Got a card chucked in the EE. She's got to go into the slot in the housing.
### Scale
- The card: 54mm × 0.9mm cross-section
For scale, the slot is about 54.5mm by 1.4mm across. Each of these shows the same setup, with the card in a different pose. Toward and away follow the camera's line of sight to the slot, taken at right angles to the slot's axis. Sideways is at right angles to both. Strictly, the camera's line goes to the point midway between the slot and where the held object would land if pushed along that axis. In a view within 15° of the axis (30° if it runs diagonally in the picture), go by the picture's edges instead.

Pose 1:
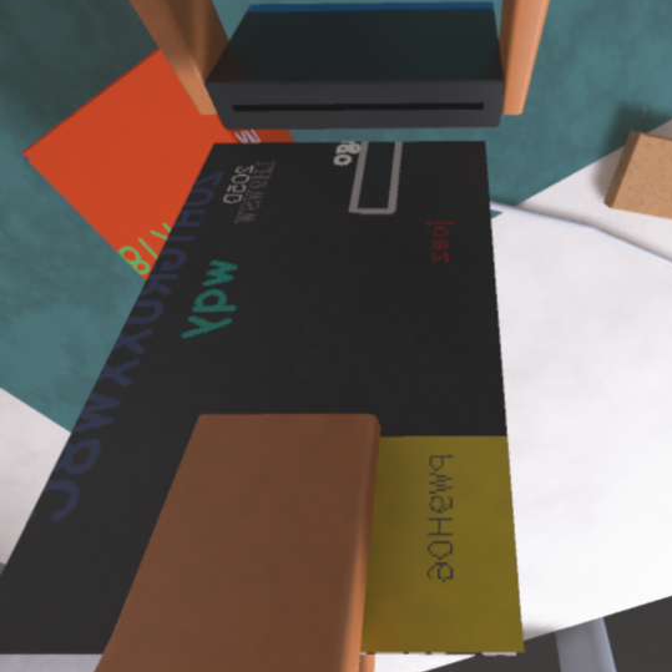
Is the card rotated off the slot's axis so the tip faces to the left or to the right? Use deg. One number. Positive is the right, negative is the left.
0
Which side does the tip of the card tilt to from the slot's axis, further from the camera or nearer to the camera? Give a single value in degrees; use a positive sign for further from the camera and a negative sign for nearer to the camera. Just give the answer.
0
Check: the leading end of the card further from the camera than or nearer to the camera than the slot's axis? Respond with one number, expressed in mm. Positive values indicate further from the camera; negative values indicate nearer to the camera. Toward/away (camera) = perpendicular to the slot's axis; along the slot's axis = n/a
0.0
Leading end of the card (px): [350, 143]
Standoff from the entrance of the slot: 13.7 mm

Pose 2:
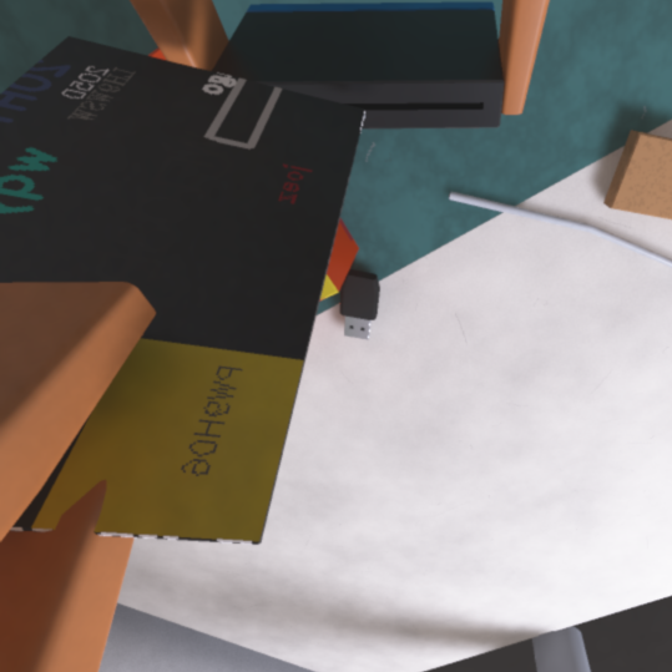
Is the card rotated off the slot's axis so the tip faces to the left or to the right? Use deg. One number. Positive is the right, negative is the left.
2
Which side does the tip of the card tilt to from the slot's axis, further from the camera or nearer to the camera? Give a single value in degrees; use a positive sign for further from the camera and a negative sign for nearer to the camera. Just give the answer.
0
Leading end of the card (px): [226, 76]
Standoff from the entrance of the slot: 3.5 mm

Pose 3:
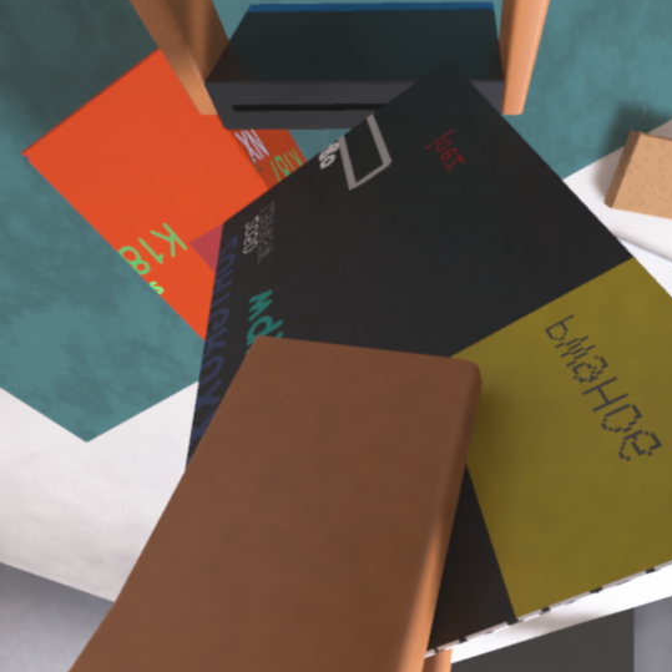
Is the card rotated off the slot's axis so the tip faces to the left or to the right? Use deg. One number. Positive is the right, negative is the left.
-10
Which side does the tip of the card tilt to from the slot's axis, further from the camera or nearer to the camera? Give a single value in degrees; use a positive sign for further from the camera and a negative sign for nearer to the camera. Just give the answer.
14
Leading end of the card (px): [329, 148]
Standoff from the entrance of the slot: 16.8 mm

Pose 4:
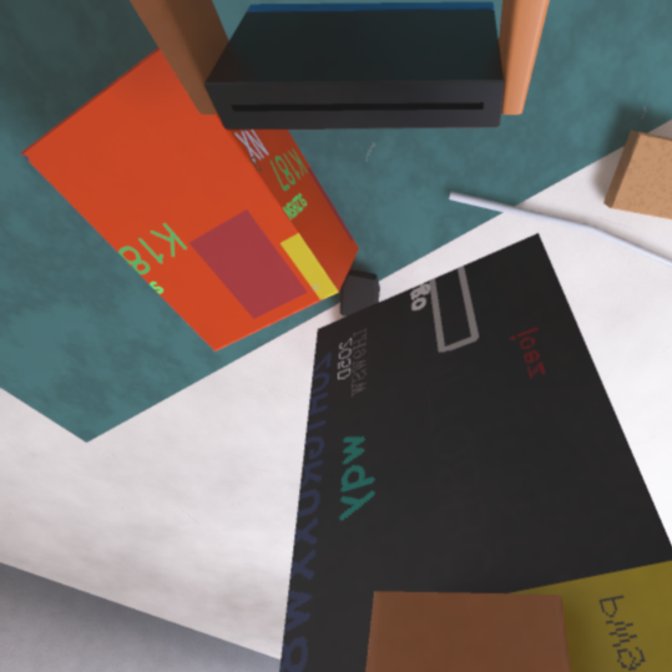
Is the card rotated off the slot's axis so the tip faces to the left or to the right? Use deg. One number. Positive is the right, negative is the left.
-5
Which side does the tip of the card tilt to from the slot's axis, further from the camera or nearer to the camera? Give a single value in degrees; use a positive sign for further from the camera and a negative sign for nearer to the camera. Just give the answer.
8
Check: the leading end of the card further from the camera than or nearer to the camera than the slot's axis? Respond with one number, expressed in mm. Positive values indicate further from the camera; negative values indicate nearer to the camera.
16.4
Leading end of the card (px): [420, 285]
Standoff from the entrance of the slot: 32.5 mm

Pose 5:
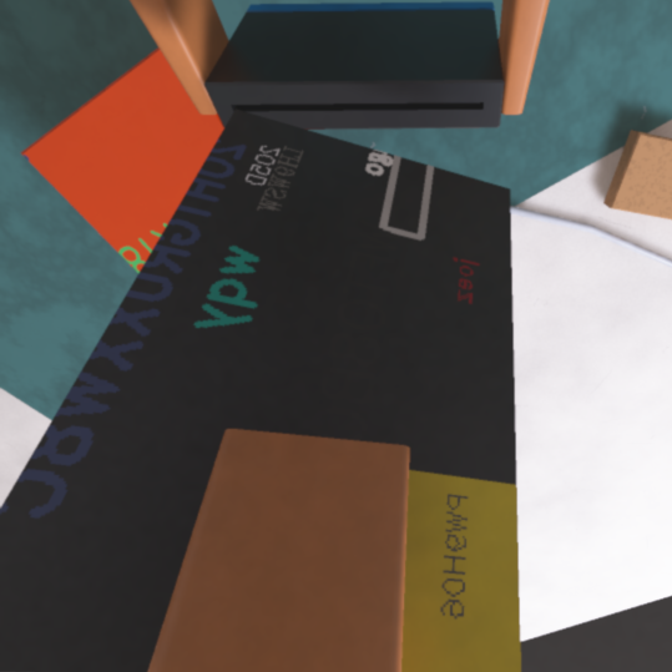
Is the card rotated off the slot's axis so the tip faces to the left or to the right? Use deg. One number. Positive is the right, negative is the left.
3
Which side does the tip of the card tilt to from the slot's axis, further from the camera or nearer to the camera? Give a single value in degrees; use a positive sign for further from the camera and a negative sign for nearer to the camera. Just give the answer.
-1
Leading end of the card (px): [381, 153]
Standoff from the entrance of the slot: 16.1 mm

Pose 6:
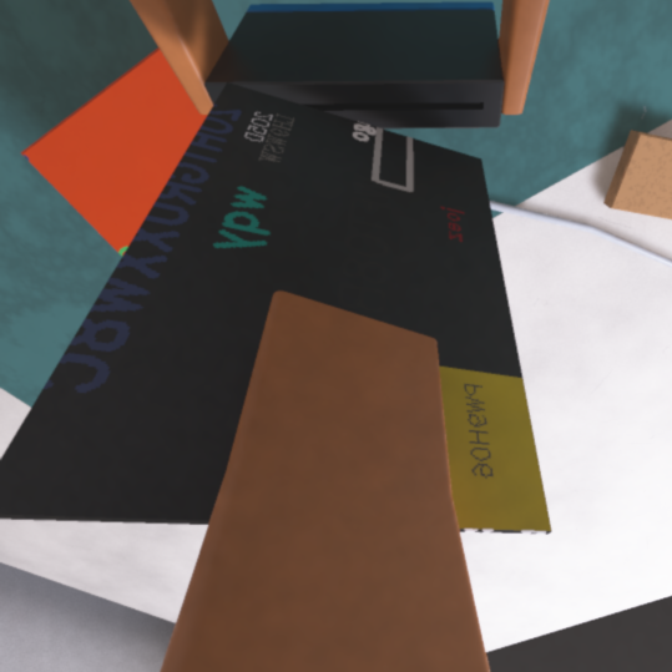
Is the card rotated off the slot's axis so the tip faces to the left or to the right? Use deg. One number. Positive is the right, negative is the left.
-1
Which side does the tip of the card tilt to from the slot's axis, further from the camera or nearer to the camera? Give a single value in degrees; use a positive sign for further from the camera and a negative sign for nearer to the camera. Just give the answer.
5
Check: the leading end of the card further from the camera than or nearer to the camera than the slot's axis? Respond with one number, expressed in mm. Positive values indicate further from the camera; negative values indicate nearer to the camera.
1.4
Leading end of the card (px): [365, 125]
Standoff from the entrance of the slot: 3.0 mm

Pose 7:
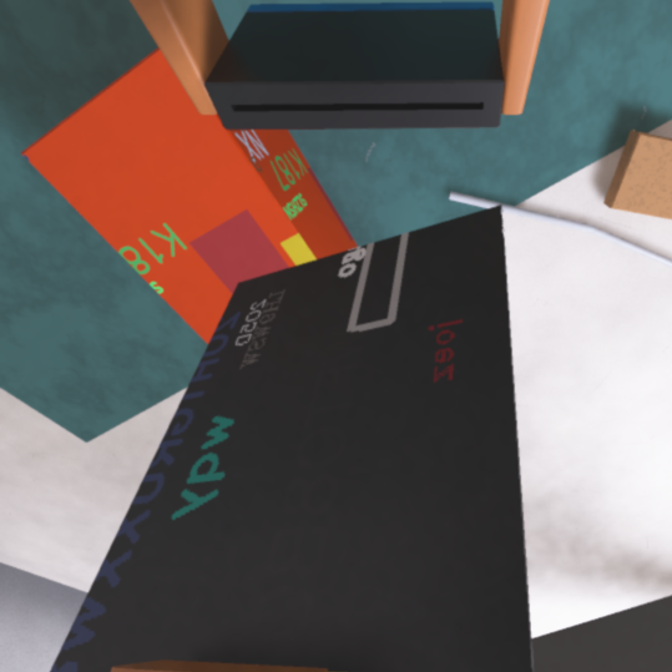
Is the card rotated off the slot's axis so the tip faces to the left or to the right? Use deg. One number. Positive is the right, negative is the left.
4
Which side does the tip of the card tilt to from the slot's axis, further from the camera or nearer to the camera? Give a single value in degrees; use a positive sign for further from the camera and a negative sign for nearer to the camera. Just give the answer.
4
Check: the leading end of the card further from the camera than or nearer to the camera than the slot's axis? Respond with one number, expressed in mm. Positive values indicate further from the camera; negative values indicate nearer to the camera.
4.1
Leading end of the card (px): [357, 249]
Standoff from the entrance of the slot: 37.6 mm
